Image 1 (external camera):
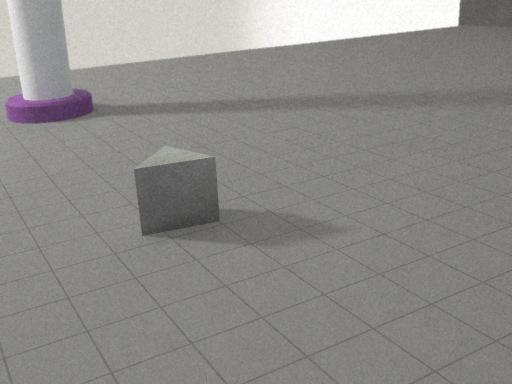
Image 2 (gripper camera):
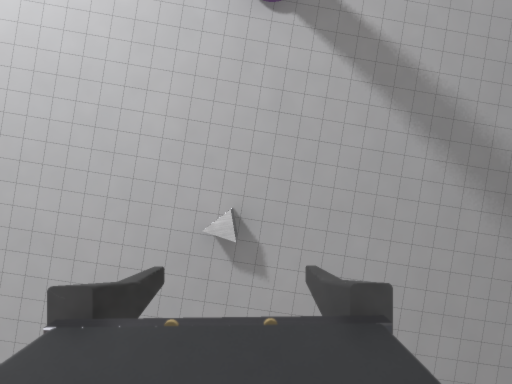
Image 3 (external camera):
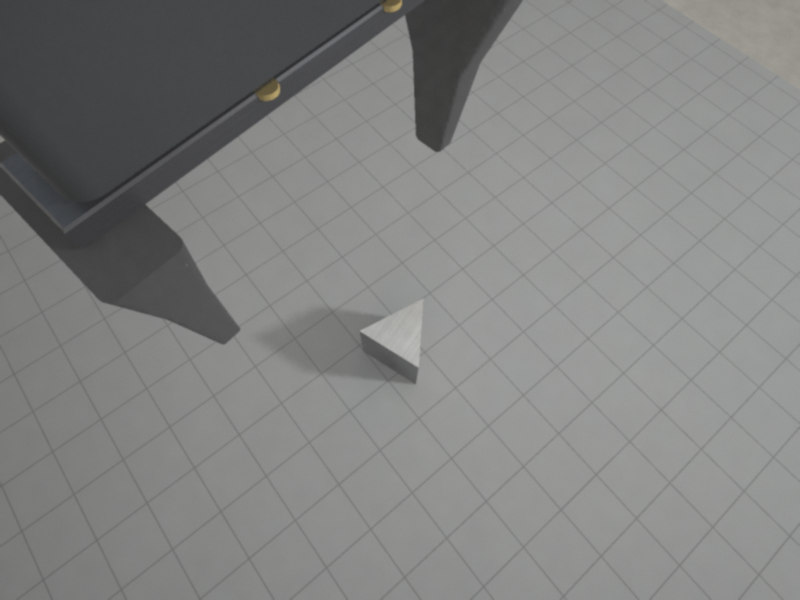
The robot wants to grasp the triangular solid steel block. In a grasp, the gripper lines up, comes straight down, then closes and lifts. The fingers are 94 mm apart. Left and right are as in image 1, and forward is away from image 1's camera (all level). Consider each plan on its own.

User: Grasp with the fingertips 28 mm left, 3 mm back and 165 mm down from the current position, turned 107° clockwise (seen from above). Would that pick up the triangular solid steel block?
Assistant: Yes.

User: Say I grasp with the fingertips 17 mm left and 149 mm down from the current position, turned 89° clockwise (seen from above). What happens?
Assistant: It's held firmly, and lifts cleanly.

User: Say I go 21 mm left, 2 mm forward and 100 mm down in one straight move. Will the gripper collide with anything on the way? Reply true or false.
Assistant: false

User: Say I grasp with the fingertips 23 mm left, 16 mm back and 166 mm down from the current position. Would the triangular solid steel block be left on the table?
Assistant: No.

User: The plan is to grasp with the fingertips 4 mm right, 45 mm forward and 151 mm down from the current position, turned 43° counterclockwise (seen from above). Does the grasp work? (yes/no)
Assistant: no

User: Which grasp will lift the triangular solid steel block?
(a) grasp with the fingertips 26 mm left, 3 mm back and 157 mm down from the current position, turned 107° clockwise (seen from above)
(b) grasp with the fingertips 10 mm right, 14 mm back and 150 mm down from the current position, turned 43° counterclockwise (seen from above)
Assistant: (a)

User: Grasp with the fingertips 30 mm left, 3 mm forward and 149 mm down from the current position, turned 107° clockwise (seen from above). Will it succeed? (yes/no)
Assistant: yes
